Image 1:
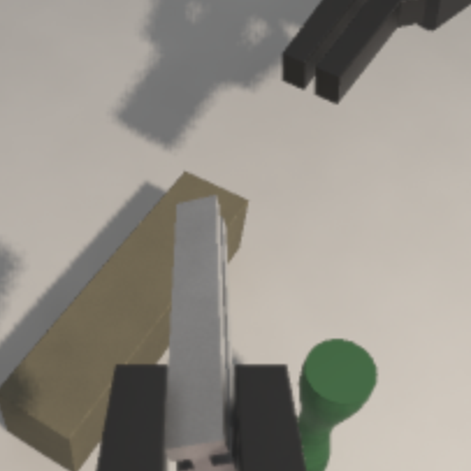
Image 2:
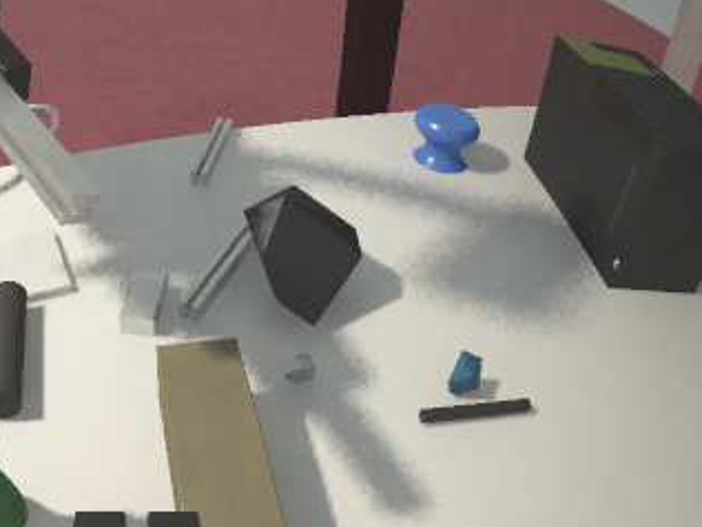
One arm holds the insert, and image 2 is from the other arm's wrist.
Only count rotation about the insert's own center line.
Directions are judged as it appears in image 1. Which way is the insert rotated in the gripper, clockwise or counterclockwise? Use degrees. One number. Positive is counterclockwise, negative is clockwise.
15
